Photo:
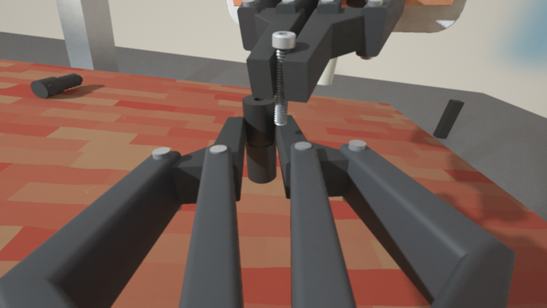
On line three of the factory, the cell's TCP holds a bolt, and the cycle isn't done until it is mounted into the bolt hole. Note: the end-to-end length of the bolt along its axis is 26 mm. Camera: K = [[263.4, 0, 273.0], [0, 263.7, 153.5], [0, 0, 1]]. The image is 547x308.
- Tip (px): (280, 122)
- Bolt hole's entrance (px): (259, 99)
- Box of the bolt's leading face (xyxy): [274, 119, 286, 125]
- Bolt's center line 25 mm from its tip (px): (284, 39)
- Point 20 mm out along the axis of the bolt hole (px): (256, 45)

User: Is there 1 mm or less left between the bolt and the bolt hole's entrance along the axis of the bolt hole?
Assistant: Yes
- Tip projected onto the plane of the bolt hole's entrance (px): (280, 123)
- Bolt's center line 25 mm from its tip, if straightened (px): (281, 37)

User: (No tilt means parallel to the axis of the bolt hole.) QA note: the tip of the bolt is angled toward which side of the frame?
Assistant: Left

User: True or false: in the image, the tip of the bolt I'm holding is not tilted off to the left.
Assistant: False

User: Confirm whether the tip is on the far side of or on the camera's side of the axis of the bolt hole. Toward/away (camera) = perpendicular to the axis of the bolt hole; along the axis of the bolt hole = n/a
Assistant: Camera's side

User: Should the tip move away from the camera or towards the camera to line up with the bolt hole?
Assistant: Away
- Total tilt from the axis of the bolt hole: 5 deg
